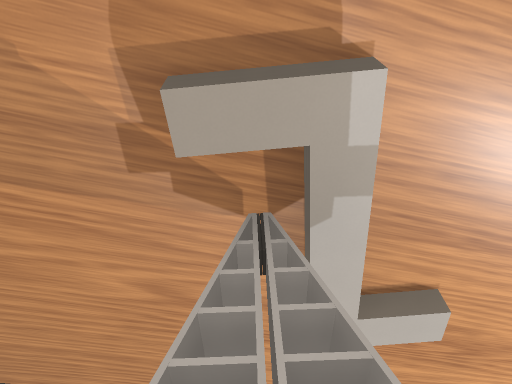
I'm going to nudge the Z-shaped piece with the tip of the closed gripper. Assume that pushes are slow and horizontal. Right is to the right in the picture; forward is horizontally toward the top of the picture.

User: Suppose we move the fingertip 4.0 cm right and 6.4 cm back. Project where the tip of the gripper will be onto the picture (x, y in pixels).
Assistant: (337, 322)

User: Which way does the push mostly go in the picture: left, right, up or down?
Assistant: down

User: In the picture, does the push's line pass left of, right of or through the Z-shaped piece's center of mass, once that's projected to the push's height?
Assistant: Left of it

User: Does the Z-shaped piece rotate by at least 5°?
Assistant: Yes
